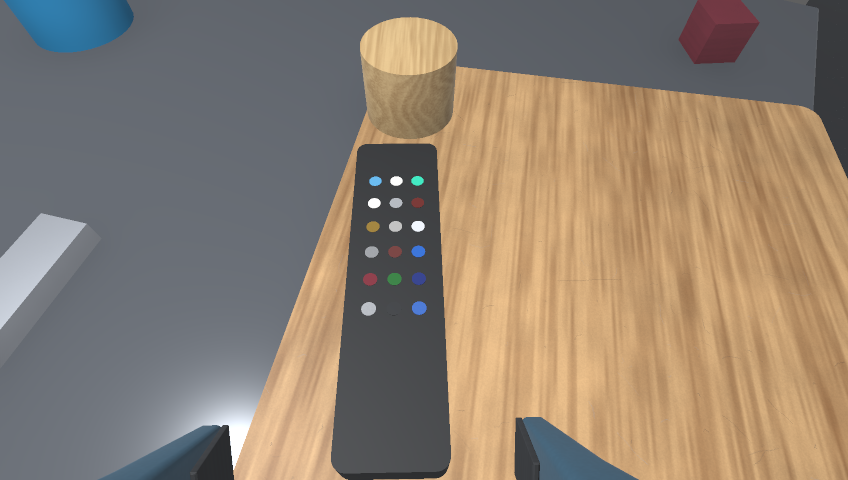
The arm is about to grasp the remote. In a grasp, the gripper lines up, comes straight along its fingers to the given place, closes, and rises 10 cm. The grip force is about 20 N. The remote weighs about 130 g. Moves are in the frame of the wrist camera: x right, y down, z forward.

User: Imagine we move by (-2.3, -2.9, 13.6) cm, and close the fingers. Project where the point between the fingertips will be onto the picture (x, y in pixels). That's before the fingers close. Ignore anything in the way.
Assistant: (356, 275)

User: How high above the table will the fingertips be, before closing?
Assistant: 1.2 cm

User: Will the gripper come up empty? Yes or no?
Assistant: Yes
